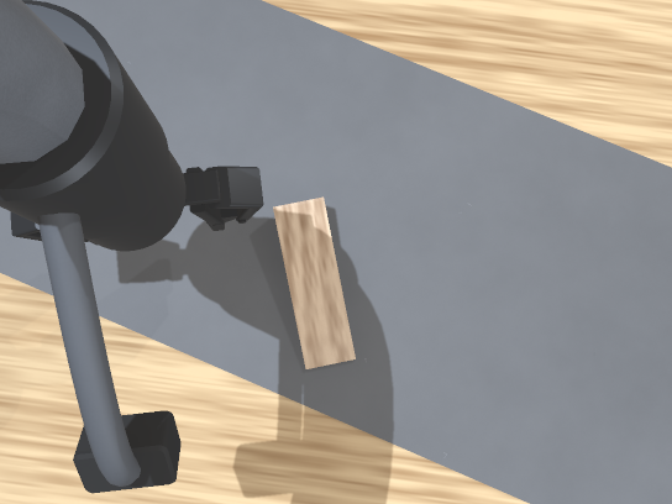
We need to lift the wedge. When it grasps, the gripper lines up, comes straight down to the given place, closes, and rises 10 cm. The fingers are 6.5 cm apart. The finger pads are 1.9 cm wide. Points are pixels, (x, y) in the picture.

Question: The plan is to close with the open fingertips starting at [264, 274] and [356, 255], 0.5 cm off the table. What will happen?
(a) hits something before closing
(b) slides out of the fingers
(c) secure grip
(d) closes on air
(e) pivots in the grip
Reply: c
